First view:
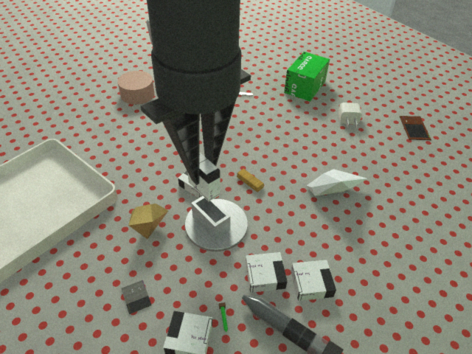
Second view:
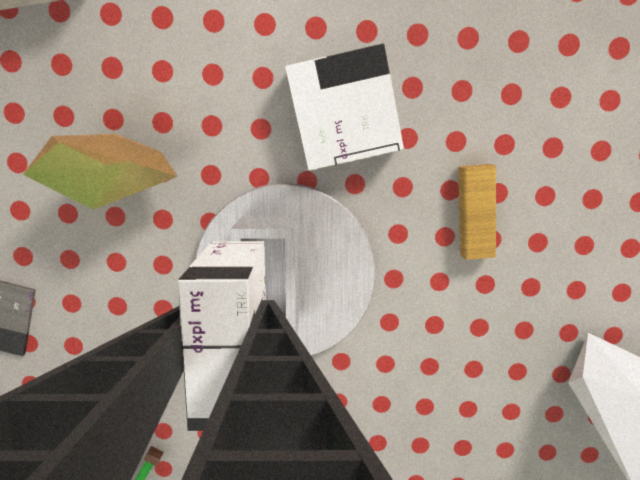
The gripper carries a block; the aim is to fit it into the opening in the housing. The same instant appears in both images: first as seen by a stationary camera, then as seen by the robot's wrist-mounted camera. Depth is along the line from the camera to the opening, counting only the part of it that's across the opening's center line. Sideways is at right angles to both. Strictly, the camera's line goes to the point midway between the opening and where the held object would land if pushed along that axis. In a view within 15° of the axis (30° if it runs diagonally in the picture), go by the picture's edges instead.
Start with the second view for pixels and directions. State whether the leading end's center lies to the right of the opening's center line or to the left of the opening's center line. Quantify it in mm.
6 mm left
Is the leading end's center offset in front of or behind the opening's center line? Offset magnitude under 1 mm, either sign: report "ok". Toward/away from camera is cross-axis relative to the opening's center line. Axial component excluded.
in front
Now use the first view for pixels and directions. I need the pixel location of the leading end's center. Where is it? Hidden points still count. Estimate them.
[203, 188]
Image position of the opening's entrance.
[210, 209]
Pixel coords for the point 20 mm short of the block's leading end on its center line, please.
[203, 176]
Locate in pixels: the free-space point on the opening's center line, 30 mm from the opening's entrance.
[210, 192]
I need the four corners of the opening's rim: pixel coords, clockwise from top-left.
[195, 203], [206, 196], [226, 215], [215, 223]
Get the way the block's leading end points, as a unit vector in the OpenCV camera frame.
[-0.04, 0.70, 0.72]
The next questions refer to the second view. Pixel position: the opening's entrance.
[263, 288]
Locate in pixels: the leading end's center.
[240, 300]
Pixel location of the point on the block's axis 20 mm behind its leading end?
[229, 325]
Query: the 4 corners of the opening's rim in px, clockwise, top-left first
[240, 238], [284, 238], [286, 336], [243, 336]
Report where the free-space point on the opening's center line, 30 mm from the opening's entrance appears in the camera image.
[253, 317]
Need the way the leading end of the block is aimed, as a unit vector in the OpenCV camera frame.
[-0.02, -0.21, 0.98]
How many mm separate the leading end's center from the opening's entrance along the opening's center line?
33 mm
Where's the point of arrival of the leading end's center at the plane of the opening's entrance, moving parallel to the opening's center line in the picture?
[253, 271]
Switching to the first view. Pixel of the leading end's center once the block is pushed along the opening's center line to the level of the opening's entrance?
[204, 207]
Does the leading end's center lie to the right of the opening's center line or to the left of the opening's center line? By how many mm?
7 mm left
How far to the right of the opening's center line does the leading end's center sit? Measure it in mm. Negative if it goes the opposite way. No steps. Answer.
-7
